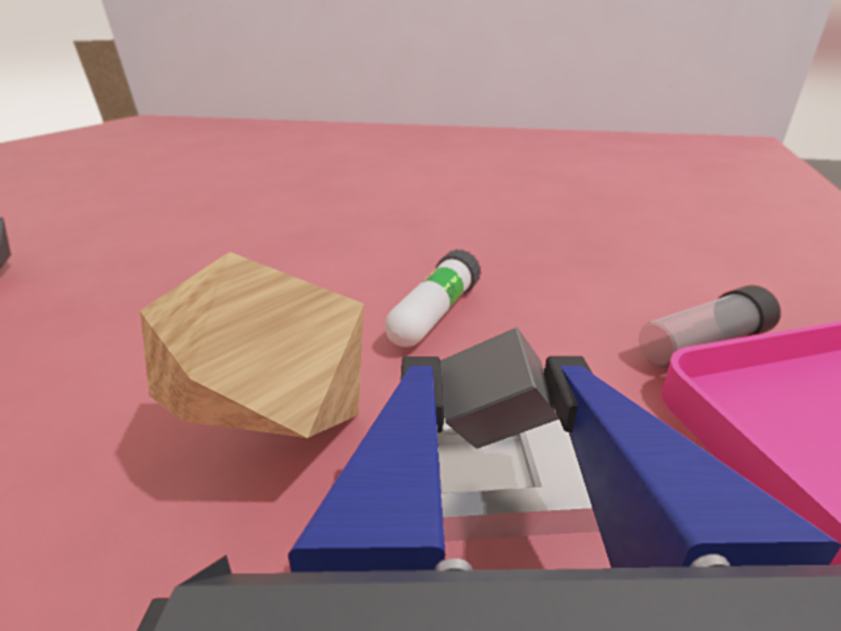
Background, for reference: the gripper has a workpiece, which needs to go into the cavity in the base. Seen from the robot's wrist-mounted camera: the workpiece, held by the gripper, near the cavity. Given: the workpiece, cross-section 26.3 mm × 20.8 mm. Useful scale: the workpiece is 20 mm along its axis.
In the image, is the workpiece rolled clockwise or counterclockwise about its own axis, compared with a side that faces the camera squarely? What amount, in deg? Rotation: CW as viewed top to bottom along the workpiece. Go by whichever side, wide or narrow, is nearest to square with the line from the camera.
Clockwise, 24°
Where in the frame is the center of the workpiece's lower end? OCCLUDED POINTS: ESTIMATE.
(510, 404)
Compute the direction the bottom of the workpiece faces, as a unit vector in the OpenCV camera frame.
[0.50, 0.55, 0.66]
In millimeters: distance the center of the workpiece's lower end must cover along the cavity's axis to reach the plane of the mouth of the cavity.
22.6 mm
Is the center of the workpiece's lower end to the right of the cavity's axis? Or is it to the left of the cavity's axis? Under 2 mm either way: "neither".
Right
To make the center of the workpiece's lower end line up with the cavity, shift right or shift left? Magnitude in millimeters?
Left, 7.2 mm
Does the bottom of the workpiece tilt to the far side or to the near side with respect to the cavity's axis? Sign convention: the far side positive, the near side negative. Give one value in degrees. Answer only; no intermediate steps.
23
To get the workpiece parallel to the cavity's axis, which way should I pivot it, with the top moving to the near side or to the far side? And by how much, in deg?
Far side, 23°
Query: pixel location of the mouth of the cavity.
(483, 456)
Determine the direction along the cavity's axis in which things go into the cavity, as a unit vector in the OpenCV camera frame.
[0.03, 0.85, 0.52]
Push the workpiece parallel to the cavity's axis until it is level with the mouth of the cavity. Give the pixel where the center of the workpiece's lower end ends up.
(505, 456)
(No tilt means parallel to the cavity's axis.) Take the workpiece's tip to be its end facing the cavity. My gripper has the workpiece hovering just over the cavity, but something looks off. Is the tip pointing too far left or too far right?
Too far right.
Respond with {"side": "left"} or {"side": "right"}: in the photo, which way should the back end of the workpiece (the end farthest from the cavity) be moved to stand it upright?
{"side": "right"}
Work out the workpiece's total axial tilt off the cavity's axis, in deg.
34°
